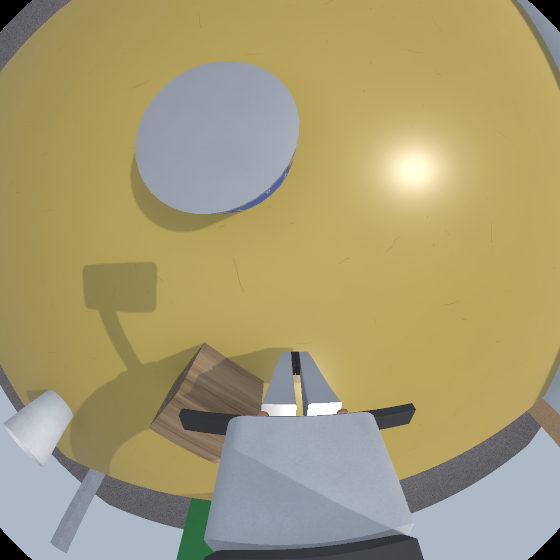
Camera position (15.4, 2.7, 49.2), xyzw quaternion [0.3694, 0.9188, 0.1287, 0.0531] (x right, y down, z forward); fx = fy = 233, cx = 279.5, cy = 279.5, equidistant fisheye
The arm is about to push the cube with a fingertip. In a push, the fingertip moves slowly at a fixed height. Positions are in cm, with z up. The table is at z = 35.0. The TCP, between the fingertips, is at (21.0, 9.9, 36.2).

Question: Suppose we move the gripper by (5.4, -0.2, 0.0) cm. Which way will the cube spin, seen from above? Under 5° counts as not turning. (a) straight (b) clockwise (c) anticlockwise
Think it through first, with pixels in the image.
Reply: The push goes from (294, 355) to (240, 393).
In the image, it goes mostly left.
The center of mass is at (208, 405). Projected to the push's height, it's at (213, 391).
The push's line passes below the center of mass.
Pushing left, below the center of mass, turns it clockwise.
Answer: b
